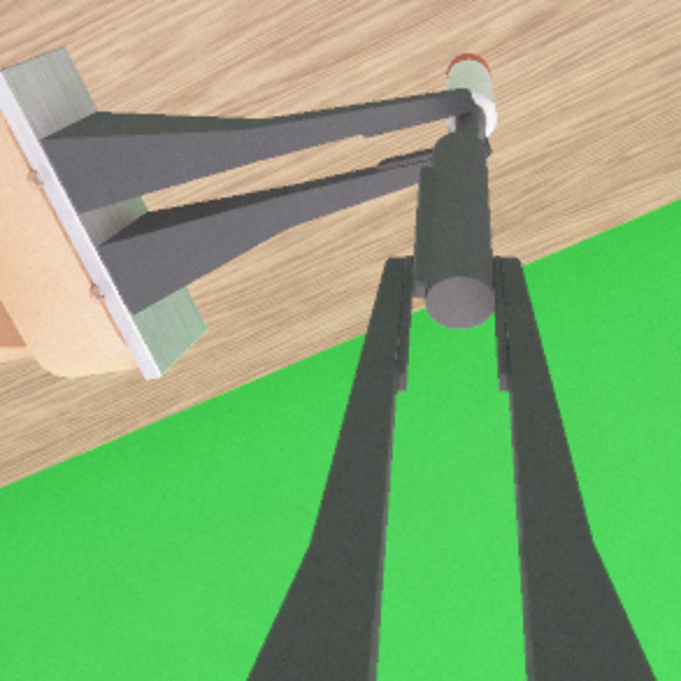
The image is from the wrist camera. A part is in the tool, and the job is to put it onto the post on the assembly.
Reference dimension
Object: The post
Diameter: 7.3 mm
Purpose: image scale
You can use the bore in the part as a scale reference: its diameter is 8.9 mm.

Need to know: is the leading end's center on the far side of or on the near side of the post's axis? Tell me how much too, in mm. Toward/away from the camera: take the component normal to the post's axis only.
2 mm to the far side

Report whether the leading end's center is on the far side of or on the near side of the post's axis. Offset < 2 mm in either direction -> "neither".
far side

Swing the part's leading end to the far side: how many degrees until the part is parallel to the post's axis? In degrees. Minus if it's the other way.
15

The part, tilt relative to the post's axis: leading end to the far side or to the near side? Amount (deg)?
15° to the near side

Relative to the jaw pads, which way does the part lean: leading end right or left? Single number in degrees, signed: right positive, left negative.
0

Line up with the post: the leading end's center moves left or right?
right

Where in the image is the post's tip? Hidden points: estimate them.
(471, 139)

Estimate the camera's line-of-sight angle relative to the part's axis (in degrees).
32

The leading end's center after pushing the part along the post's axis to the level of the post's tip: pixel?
(459, 150)
